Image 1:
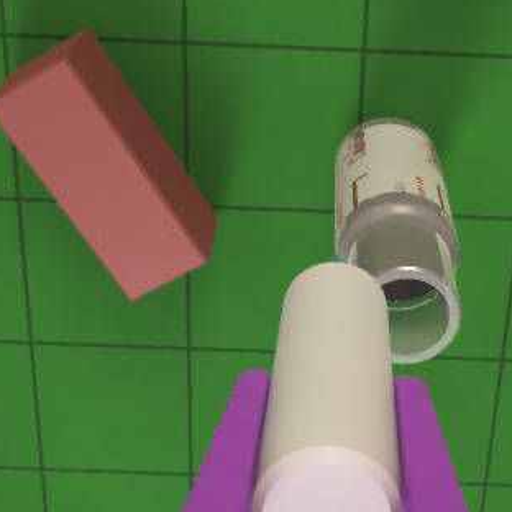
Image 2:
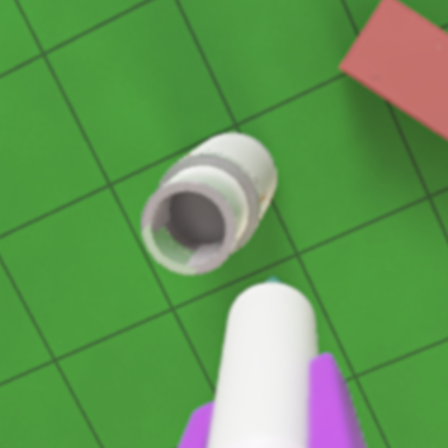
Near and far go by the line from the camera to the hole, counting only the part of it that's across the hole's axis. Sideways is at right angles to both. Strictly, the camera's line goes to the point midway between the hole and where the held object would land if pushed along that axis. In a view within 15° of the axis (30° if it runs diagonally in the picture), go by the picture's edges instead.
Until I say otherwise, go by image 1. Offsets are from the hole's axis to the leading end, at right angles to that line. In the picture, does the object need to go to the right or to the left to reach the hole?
It needs to go to the right.

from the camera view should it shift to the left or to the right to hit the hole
to the right

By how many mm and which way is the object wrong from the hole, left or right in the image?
9.3 mm left

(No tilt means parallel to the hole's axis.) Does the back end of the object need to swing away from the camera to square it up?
Yes

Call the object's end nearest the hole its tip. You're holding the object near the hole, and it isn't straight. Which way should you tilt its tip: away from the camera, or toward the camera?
toward

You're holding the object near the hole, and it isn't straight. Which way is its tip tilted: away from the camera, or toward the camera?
away

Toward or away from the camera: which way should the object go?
Away from the camera

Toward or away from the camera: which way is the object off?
Toward the camera
